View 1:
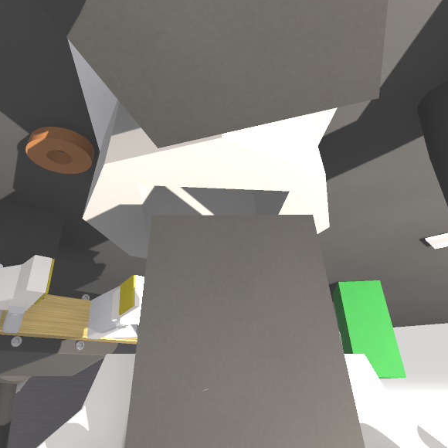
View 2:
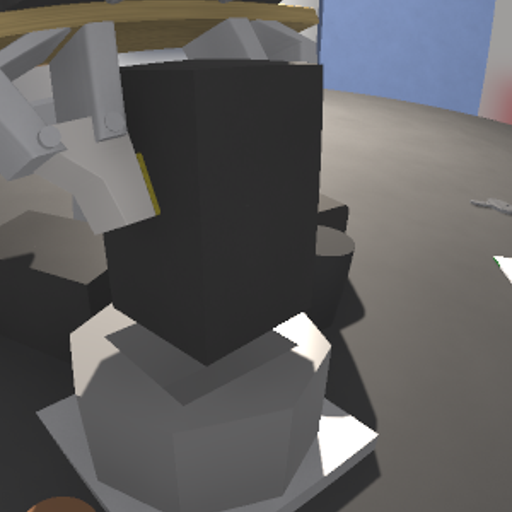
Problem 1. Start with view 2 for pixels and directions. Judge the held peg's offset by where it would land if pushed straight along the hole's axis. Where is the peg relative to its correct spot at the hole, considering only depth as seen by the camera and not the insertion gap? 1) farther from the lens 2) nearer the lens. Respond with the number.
1

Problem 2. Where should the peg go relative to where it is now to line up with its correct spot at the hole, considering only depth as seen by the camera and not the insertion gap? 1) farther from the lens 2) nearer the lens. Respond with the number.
2

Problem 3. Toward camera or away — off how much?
4.3 mm away from the camera.

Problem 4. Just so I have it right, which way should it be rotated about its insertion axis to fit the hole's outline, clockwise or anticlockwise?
Clockwise

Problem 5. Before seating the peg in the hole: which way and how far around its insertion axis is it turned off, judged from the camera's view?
counterclockwise 4.3°

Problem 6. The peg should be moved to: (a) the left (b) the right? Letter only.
a

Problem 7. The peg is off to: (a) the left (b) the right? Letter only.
b

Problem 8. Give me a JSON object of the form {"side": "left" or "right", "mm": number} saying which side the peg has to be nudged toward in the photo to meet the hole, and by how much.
{"side": "left", "mm": 3.9}
